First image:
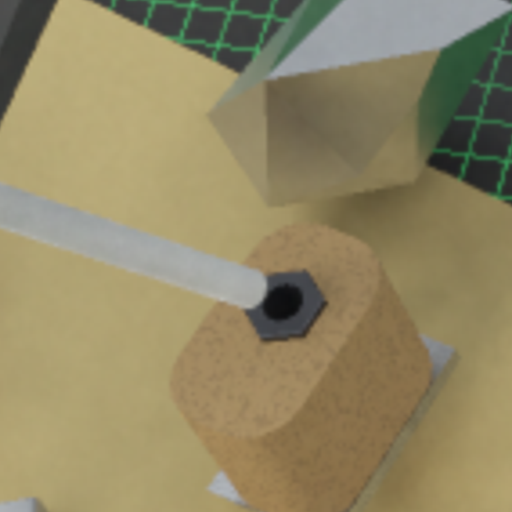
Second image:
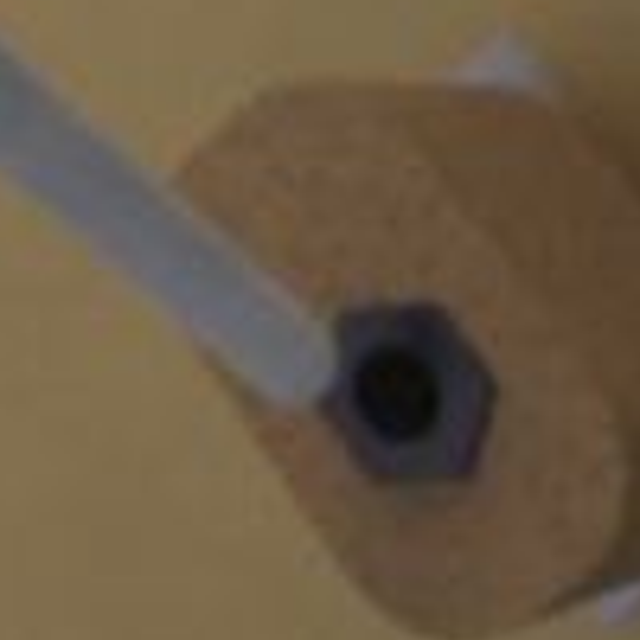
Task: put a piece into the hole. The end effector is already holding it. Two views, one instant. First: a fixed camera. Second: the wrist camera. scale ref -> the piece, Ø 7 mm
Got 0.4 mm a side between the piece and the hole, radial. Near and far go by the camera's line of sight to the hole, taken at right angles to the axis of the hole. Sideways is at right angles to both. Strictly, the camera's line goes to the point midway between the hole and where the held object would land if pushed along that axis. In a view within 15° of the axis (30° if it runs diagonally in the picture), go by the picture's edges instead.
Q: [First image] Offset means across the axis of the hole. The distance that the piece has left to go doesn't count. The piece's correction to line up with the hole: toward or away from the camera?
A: Away
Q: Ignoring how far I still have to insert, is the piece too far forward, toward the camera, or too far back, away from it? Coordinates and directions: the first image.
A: It's too far forward.
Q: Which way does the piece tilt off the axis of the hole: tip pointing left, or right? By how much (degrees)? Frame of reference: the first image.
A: right, 27 degrees
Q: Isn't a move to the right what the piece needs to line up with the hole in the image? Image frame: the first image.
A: Yes
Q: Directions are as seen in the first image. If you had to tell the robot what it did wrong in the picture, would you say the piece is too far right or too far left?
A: I'd say it's too far left.
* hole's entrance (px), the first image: (282, 302)
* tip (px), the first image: (251, 289)
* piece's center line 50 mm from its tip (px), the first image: (42, 219)
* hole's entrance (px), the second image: (395, 394)
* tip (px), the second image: (295, 361)
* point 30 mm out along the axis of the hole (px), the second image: (199, 432)
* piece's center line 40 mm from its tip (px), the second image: (16, 122)
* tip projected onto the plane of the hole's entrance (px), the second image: (364, 350)
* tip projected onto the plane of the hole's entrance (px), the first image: (270, 320)
